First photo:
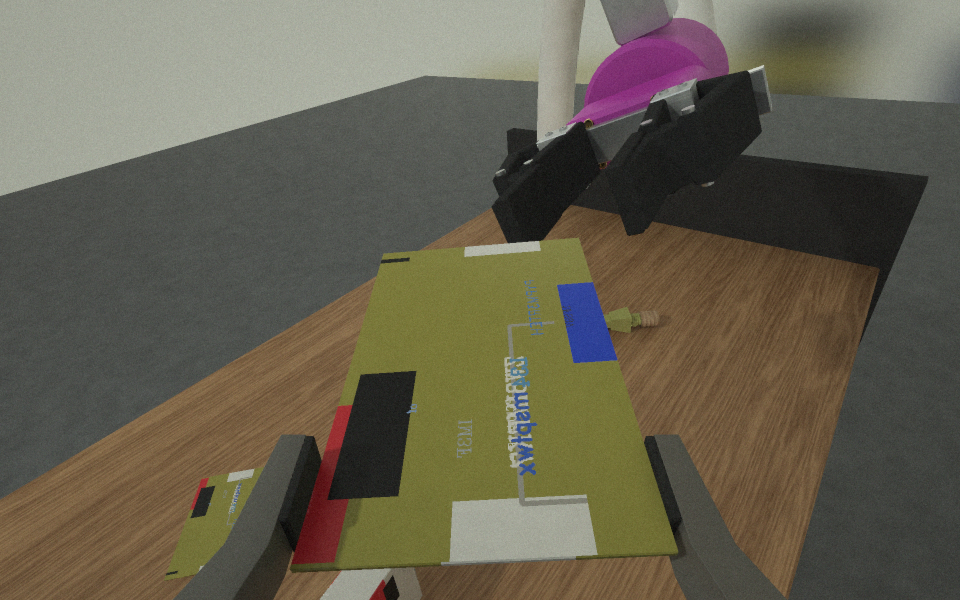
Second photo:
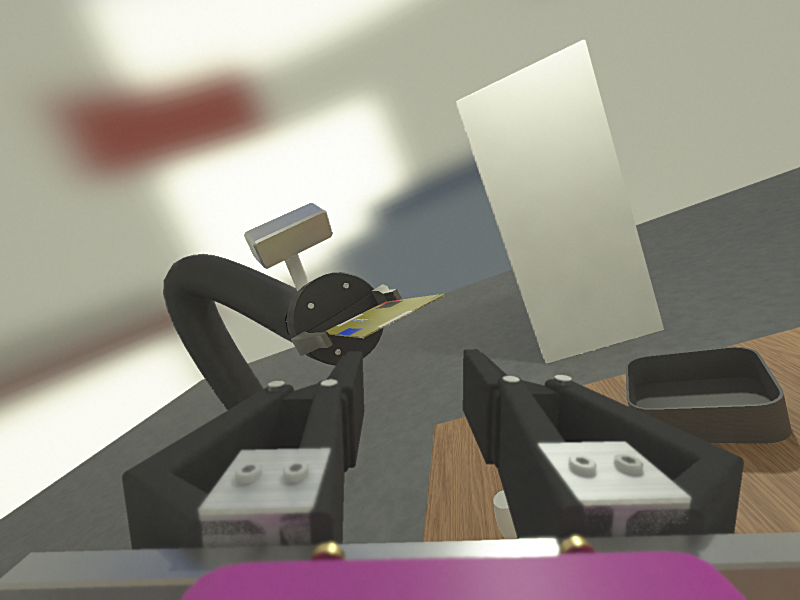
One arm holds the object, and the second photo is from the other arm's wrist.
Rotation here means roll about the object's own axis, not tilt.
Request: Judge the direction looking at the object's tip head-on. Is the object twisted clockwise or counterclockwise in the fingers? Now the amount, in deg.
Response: 5° clockwise

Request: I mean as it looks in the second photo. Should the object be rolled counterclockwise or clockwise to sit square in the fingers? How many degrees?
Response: 5° counterclockwise
